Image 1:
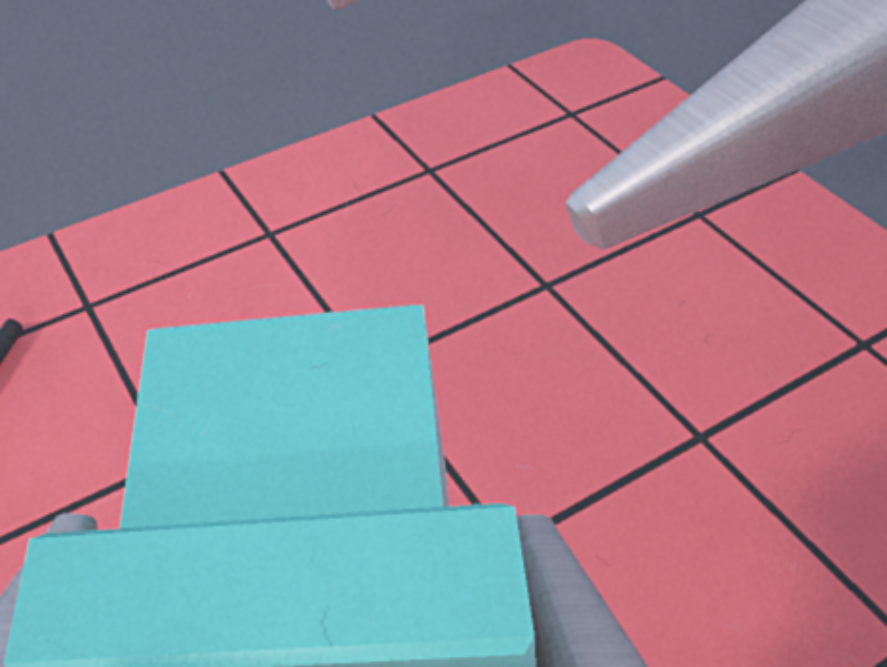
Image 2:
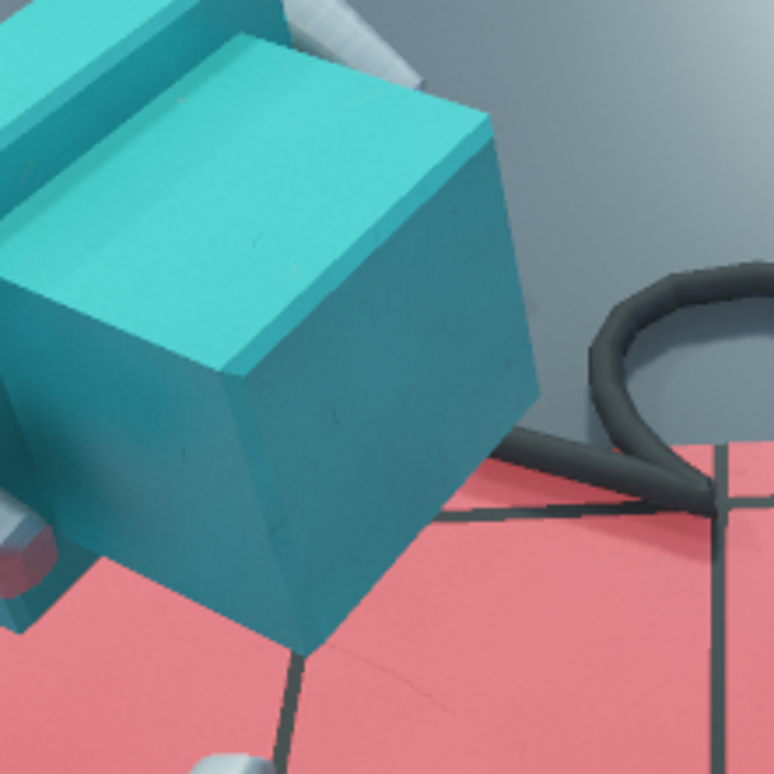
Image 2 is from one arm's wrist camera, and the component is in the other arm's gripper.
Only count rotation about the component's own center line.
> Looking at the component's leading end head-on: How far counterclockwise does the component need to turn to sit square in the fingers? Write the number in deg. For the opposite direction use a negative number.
8
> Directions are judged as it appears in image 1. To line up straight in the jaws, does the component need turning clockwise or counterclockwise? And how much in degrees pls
Clockwise, 8 deg
